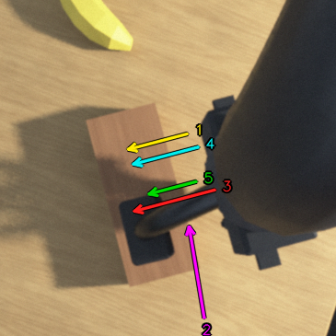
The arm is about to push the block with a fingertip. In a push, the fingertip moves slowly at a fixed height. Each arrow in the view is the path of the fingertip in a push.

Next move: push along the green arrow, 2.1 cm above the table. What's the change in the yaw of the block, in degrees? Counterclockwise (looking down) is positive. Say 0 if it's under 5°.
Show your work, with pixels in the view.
The push goes from (196, 181) to (149, 193).
In the view, it goes mostly left.
The center of mass is at (142, 195).
The push's line passes through the center of mass.
Pushing left, through the center of mass, slides it with almost no turn.
Answer: 0
